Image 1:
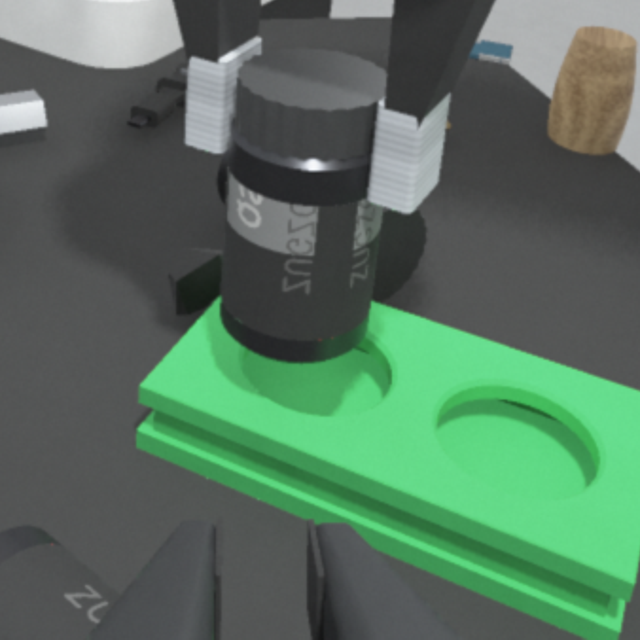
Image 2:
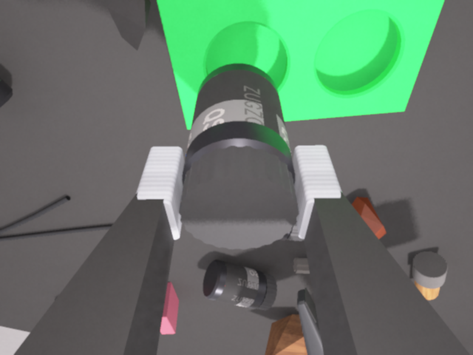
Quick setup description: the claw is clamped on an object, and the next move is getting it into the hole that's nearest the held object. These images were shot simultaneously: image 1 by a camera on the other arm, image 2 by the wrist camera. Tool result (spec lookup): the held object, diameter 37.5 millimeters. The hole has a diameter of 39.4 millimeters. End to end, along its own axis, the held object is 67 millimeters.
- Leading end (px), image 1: (293, 321)
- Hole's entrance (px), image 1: (317, 361)
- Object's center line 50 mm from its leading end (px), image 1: (309, 144)
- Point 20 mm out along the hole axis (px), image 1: (326, 298)
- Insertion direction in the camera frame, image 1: [-0.08, 0.91, 0.40]
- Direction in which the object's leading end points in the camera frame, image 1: [-0.05, 0.92, 0.39]
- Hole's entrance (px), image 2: (246, 68)
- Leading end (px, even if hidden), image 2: (238, 101)
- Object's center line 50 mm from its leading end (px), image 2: (238, 177)
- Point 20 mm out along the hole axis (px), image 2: (249, 88)
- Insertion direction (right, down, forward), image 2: [-0.03, -0.70, 0.72]
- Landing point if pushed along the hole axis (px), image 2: (237, 85)
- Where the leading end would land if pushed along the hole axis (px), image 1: (287, 371)
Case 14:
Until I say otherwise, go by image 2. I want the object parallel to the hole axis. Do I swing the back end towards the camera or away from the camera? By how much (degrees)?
0°
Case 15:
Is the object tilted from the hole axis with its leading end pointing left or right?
Right
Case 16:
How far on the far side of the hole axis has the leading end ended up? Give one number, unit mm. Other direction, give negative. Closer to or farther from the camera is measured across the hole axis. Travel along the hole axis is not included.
8
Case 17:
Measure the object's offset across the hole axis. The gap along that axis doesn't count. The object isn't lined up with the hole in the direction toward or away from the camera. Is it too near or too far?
Too far
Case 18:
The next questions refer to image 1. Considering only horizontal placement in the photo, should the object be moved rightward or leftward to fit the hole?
It should be moved rightward.
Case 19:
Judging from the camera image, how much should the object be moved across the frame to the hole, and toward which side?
8 mm toward the right
